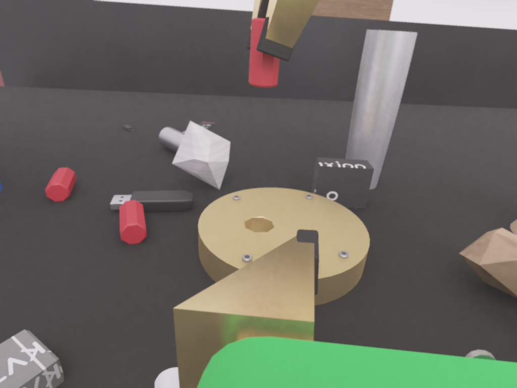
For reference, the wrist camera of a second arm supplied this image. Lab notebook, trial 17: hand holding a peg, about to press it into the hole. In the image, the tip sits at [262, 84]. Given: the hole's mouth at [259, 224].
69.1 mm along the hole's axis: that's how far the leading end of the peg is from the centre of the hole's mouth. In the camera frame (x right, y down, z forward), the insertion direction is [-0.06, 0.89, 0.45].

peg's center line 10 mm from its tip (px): [264, 63]
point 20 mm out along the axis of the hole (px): [261, 190]
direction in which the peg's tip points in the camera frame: [-0.06, 0.88, 0.47]
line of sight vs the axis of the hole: 59°
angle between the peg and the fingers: 16°
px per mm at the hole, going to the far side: 1.0
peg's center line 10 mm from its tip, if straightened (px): [264, 63]
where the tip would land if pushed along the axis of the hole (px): [254, 208]
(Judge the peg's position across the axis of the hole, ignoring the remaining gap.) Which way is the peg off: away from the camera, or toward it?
away
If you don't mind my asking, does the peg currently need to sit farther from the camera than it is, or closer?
closer
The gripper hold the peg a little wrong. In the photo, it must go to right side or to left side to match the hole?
Right side
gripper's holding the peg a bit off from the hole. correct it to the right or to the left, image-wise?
to the right
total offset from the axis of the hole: 16.9 mm
